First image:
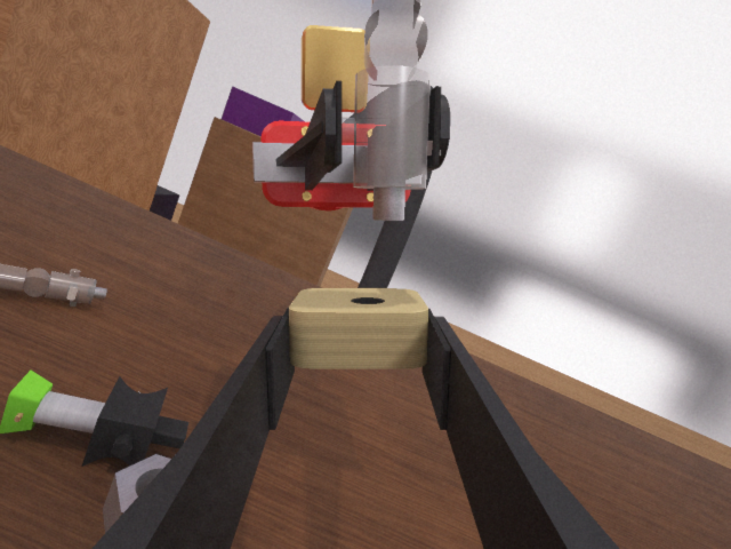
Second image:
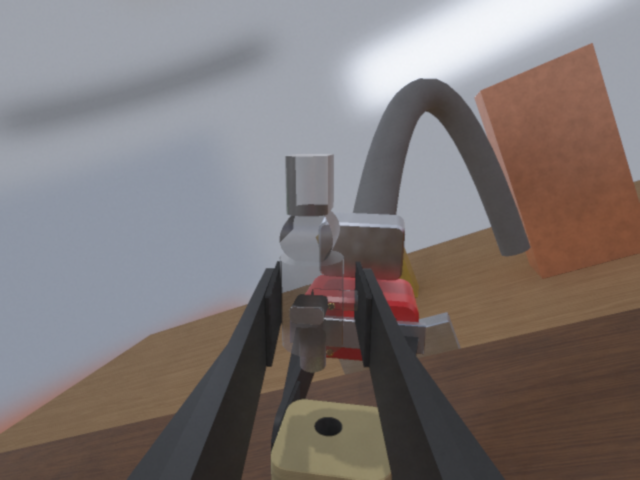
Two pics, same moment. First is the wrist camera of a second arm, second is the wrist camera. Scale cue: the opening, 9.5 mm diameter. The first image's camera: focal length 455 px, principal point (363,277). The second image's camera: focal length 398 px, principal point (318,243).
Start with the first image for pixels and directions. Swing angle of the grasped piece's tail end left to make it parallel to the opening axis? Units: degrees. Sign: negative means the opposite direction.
1
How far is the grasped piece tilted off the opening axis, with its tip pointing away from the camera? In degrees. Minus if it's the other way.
0
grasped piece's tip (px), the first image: (388,220)
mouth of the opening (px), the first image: (367,300)
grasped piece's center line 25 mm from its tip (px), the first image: (391,130)
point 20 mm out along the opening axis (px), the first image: (368,233)
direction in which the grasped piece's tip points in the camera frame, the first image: [-0.02, 0.99, 0.15]
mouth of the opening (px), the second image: (328,426)
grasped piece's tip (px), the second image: (312,365)
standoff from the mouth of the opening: 23.8 mm
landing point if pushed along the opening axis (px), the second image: (312,424)
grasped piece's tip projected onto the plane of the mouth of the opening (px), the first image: (387,300)
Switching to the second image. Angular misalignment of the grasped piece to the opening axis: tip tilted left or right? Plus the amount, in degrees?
1° right
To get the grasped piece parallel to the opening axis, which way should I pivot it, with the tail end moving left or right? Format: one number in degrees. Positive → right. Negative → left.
1
